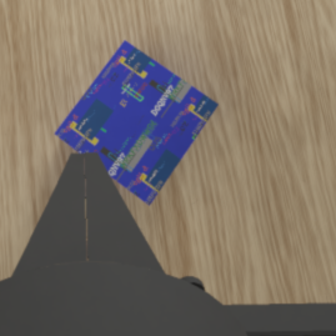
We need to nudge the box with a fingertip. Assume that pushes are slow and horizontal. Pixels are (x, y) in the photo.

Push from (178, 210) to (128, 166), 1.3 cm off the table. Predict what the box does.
It slides, and turns clockwise by about 15° (seen from above).
